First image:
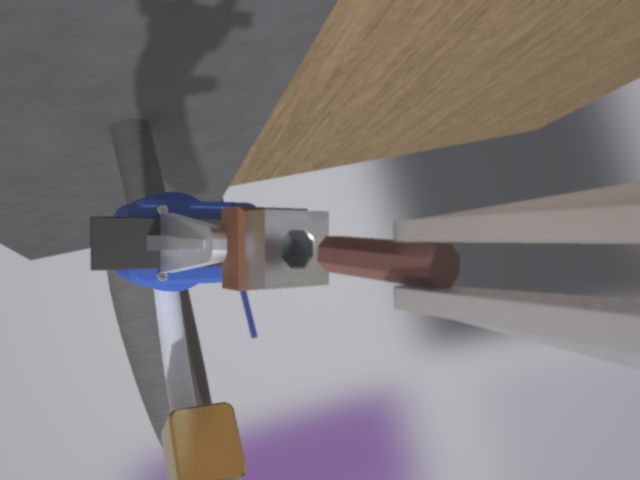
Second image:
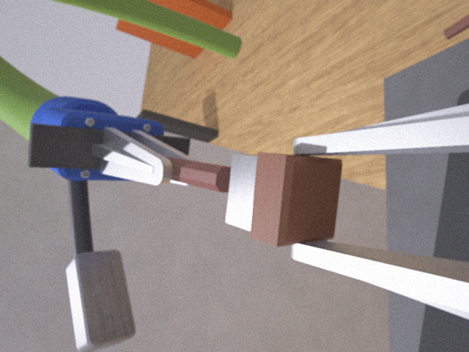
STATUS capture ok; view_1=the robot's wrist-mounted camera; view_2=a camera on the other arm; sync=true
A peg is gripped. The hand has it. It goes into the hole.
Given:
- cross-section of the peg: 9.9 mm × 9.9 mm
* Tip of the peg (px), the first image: [331, 253]
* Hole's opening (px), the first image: [298, 248]
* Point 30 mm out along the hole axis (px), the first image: [363, 250]
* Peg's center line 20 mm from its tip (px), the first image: [380, 259]
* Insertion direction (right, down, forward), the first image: [-0.59, 0.00, 0.81]
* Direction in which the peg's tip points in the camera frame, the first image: [-0.59, -0.05, 0.81]
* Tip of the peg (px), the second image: [225, 179]
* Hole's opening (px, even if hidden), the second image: [254, 188]
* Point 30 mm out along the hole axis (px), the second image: [205, 177]
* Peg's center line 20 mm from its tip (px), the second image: [194, 173]
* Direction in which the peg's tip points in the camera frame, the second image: [0.67, 0.13, -0.73]
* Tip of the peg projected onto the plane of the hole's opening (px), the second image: [252, 185]
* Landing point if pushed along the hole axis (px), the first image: [300, 252]
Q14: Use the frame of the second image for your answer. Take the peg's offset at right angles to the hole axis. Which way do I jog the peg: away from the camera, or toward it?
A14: away
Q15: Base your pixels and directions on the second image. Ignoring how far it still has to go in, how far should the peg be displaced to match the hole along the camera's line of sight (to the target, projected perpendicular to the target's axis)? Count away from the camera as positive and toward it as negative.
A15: +1.2 mm
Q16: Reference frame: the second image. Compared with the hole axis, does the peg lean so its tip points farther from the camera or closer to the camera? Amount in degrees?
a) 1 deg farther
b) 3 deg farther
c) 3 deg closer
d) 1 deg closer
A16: b
